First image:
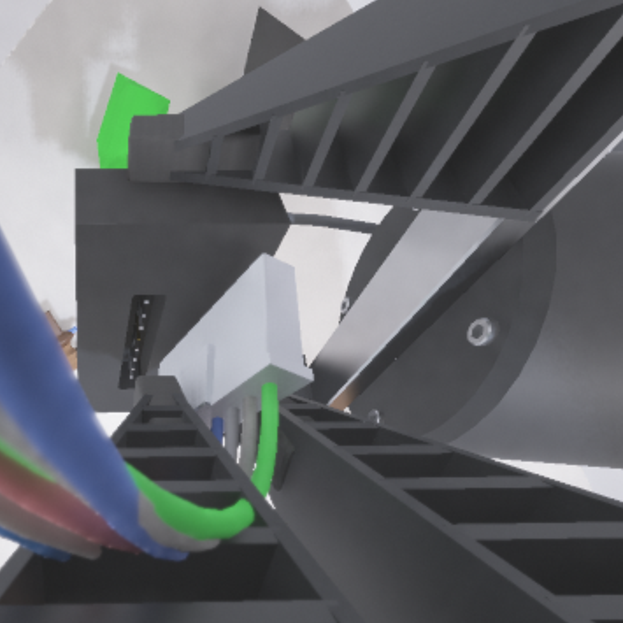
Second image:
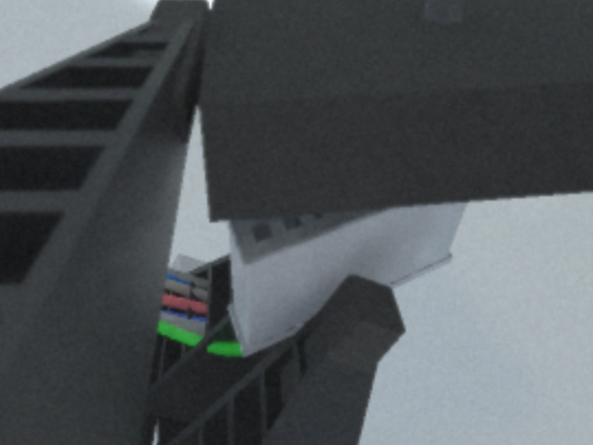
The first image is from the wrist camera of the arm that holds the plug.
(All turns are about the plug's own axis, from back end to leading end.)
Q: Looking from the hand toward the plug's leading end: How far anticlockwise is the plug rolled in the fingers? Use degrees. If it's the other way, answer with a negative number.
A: -18
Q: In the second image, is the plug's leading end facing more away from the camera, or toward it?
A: toward
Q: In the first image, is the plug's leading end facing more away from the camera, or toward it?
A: away
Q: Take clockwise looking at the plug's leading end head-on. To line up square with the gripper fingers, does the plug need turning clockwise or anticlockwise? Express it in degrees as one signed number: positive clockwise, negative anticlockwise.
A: 18
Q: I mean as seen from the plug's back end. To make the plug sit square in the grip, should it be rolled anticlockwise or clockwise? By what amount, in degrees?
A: 18 degrees anticlockwise
